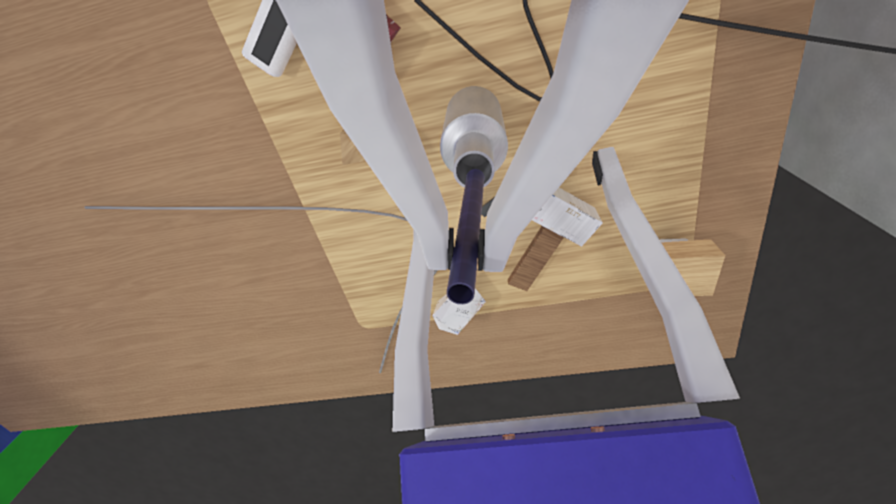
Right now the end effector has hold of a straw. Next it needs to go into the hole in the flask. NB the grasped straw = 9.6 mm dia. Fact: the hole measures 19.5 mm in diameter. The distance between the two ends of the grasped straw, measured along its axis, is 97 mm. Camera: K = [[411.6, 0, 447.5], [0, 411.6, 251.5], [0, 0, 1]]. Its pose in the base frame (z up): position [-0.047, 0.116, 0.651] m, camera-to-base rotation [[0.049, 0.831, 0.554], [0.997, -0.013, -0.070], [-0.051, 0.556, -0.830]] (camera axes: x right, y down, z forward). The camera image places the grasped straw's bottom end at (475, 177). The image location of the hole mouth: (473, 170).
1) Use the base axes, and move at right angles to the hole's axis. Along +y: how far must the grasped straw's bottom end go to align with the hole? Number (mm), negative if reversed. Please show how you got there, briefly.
Move right ≈ -0.8 mm, along [0.01, 1.00, 0.00]
Move to the far side ≈ -1.9 mm, along [1.00, -0.01, 0.00]
y: -0.8 × 1.0 + -1.9 × -0.01 = -0.8 mm
=> -0.8

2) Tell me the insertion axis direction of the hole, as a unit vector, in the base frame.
[0.00, 0.00, -1.00]

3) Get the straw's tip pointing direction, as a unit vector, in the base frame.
[0.00, 0.06, -1.00]

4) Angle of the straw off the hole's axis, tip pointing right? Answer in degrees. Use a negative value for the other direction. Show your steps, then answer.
Tip at (475, 177)
50 mm back along its center line: (469, 224)
If it were straight, that would be at (475, 224)
The difference has a component of 6.5 px left
At about 2.33 px/mm, that's 6.5 / 2.33 = 2.8 mm
Its tail end leans asin(2.8 / 50) = 3° that way, so its tip points right
=> +3

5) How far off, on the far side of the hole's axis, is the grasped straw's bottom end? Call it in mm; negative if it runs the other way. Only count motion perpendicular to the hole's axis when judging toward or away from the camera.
+1.9

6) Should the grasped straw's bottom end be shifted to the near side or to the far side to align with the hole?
near side
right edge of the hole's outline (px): (491, 170)
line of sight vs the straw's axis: 24°
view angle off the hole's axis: 23°
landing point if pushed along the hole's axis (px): (475, 174)
